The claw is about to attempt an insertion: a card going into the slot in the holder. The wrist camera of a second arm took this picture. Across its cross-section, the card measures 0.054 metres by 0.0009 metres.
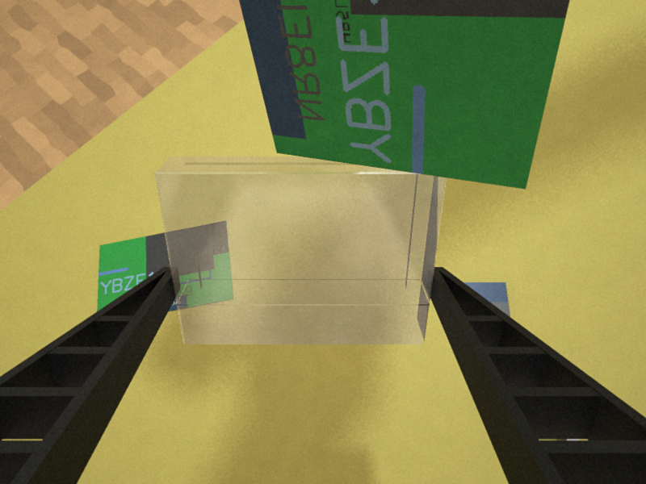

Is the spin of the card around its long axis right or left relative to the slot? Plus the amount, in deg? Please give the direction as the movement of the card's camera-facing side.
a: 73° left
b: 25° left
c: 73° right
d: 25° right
b
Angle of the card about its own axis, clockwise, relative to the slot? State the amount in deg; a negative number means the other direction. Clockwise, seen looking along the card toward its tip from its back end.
25
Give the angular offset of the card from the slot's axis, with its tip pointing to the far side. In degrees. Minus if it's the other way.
19
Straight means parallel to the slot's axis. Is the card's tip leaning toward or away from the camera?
It's leaning away from the camera.
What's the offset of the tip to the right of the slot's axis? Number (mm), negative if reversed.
19.5
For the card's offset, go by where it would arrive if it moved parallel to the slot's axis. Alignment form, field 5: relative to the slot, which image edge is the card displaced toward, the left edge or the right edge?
Right edge
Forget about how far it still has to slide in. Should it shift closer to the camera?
No
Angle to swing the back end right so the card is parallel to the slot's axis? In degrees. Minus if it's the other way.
7
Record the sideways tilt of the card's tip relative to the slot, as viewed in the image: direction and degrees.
Right, 7°
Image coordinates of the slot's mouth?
(301, 163)
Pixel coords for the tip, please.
(389, 168)
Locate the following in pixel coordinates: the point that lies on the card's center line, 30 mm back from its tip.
(383, 24)
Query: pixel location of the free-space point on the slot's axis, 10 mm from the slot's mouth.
(300, 121)
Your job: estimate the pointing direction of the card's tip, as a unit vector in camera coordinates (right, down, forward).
[0.14, 0.69, 0.71]
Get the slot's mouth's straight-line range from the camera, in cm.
11.0 cm
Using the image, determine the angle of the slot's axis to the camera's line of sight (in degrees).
72°
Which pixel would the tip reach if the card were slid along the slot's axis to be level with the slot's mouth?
(388, 179)
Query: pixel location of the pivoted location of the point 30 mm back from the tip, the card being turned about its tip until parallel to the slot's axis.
(400, 10)
